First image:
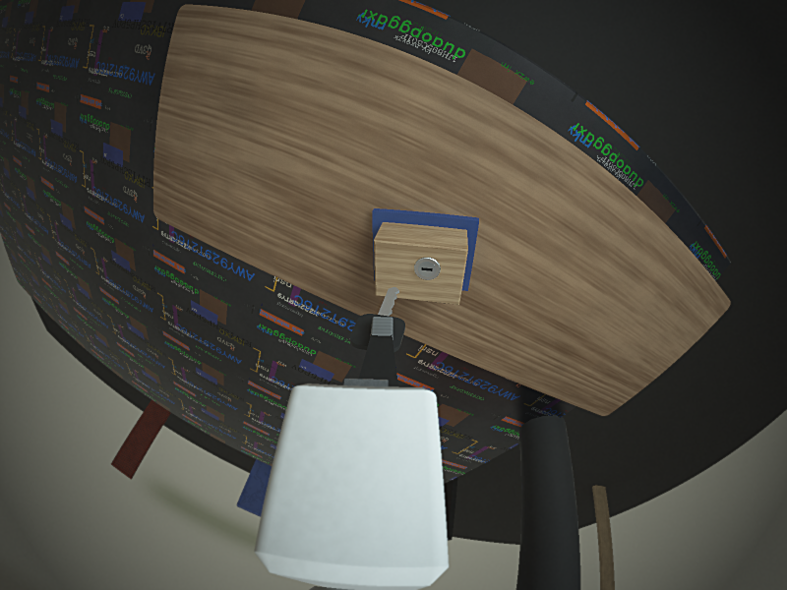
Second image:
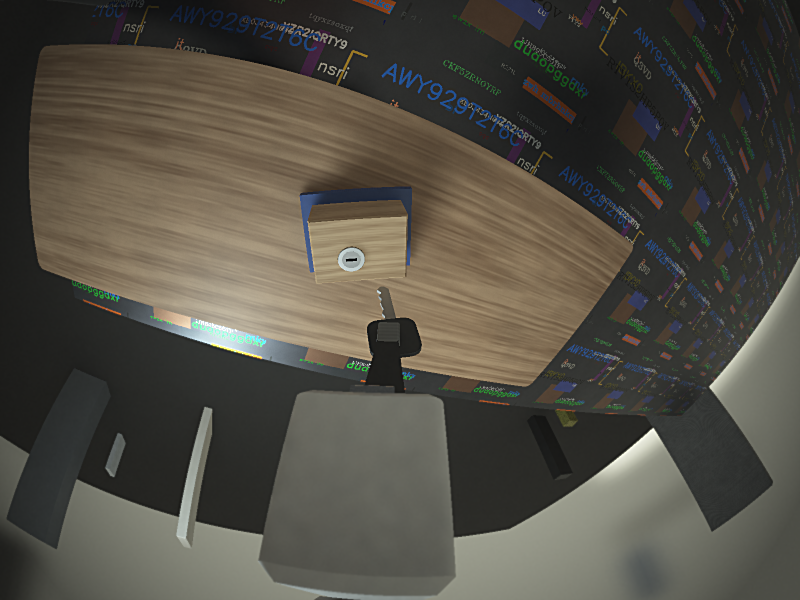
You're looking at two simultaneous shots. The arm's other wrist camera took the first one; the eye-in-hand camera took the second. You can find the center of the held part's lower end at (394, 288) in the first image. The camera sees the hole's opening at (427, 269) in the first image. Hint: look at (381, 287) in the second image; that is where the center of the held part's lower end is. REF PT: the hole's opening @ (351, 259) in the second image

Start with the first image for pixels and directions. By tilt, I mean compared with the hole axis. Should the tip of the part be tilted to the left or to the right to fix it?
The tip should be tilted to the left.
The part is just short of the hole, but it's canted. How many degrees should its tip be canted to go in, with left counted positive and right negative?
+2°
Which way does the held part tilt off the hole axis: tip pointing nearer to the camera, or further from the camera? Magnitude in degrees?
Further, 3°
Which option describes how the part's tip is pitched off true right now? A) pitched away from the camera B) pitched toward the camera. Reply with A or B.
A
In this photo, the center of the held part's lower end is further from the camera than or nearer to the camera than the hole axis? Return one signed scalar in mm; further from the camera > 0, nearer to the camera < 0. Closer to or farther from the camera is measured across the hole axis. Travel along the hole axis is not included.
-1
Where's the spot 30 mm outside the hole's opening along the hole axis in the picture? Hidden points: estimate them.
(423, 292)
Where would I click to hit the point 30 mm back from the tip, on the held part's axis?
(384, 314)
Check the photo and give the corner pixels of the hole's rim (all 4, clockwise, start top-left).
(421, 267), (432, 268), (432, 271), (421, 270)
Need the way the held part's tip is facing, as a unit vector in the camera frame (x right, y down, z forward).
[0.20, -0.54, 0.81]
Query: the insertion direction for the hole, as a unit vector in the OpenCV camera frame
[0.17, -0.59, 0.79]
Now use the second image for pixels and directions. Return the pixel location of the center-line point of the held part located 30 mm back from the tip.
(388, 317)
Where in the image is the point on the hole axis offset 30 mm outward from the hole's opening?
(352, 281)
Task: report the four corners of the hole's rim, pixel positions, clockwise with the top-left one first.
(345, 258), (357, 258), (357, 260), (345, 261)
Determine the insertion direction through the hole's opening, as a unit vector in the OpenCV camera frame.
[-0.15, -0.58, 0.80]
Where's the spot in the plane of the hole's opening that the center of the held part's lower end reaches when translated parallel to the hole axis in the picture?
(377, 262)
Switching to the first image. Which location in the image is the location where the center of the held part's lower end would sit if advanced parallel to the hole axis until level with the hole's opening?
(402, 262)
